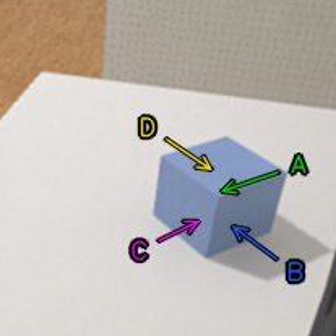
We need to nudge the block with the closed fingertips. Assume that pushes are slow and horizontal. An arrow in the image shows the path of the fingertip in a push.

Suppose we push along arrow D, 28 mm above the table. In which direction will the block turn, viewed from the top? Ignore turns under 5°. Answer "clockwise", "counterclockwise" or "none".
clockwise
